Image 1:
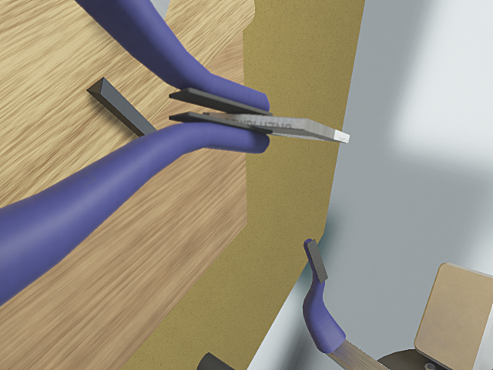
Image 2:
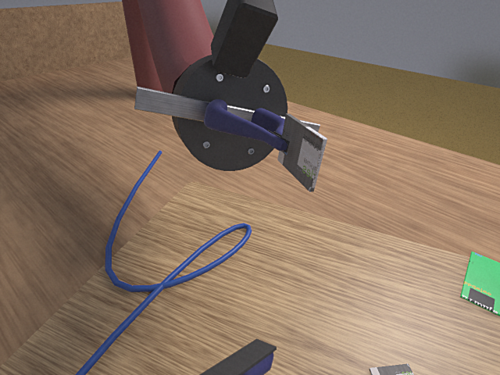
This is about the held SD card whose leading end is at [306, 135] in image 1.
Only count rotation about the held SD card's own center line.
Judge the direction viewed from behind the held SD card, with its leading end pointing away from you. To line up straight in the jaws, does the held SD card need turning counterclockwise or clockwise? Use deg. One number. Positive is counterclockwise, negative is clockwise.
10
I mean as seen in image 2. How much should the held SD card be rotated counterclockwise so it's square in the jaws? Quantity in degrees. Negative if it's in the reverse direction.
-10
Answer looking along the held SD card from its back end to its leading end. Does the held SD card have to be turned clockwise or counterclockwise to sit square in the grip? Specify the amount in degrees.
10 deg counterclockwise
